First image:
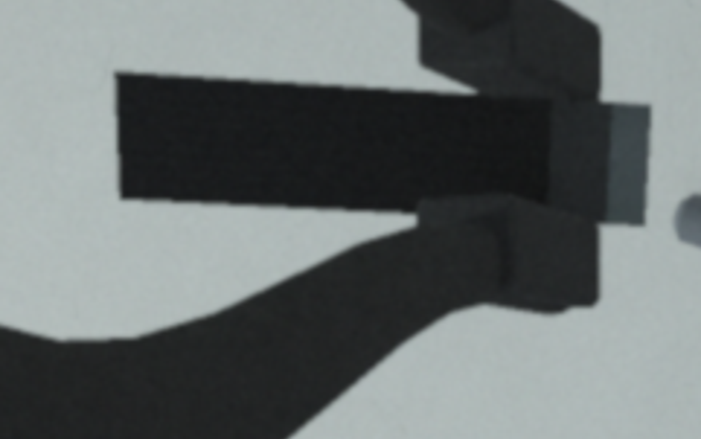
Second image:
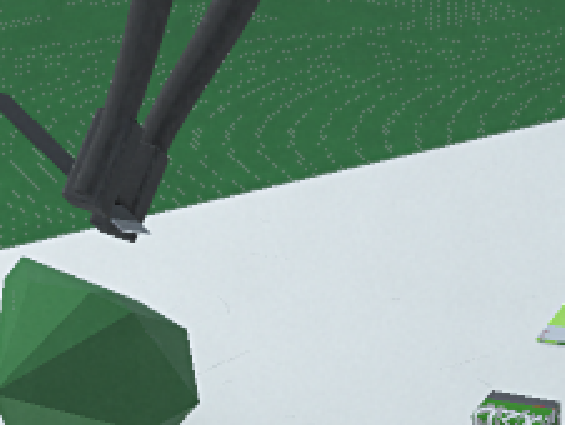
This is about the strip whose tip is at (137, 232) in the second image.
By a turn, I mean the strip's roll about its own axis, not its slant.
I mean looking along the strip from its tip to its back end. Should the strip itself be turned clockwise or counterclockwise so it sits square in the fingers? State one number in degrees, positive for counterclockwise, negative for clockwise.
-18
